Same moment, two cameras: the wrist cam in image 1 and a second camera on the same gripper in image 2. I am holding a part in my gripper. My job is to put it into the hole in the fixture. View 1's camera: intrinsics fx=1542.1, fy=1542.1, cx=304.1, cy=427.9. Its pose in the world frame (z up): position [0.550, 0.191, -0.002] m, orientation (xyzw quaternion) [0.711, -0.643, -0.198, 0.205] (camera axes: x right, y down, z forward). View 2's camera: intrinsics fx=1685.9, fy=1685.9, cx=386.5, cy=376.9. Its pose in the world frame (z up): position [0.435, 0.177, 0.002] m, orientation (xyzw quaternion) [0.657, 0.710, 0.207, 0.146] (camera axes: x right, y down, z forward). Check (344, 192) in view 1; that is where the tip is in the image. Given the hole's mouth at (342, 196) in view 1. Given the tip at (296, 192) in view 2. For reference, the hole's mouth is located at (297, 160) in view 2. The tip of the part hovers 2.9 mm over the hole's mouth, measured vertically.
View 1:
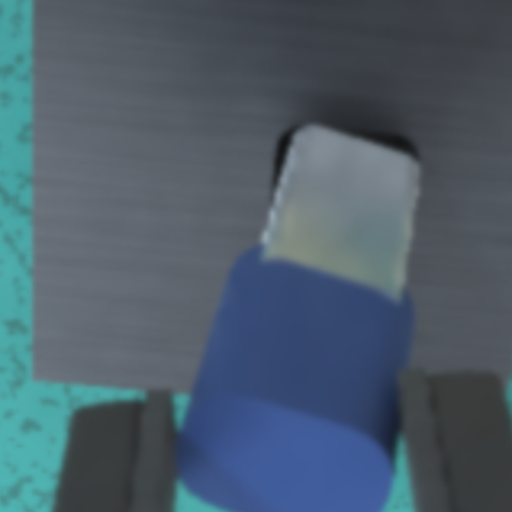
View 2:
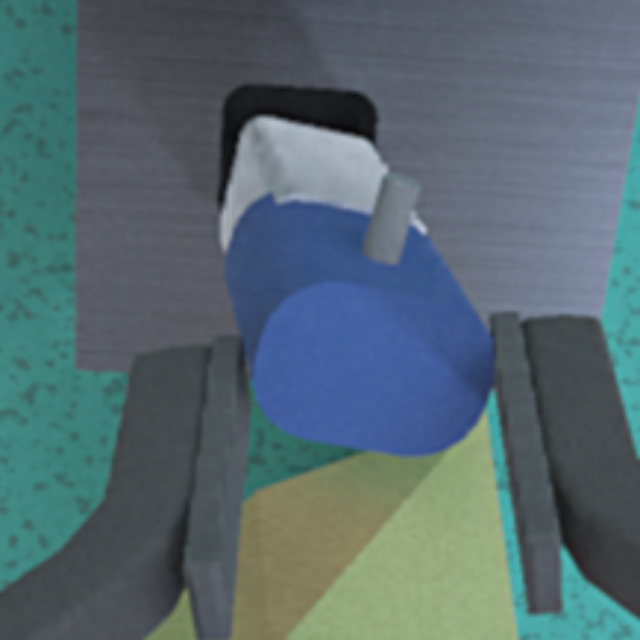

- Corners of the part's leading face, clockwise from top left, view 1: (302, 121), (421, 159), (383, 258), (270, 222)
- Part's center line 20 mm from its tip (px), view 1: (317, 314)
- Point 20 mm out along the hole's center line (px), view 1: (343, 297)
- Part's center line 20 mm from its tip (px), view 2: (331, 269)
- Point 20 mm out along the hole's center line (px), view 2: (301, 257)
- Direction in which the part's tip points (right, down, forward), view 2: [-0.18, -0.39, 0.90]
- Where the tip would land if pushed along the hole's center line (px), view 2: (296, 179)
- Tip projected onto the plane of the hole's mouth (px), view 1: (344, 179)

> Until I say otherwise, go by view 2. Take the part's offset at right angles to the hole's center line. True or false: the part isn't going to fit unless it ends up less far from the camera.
True

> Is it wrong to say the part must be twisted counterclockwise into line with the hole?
No

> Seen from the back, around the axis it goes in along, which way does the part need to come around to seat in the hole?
Counterclockwise

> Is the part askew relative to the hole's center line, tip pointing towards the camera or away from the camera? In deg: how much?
5.5° away

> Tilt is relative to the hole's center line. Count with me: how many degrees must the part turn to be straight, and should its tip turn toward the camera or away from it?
5.5 degrees, toward the camera.

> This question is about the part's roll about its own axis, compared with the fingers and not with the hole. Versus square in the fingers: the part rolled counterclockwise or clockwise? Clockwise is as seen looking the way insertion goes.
Clockwise

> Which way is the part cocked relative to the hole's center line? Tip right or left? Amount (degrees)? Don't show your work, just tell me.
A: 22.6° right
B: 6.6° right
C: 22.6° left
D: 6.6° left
D

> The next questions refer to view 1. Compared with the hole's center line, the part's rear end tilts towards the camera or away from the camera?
Away

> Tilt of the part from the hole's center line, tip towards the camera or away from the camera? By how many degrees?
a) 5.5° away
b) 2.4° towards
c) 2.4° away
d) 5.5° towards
d

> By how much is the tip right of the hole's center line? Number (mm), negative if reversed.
+0.2
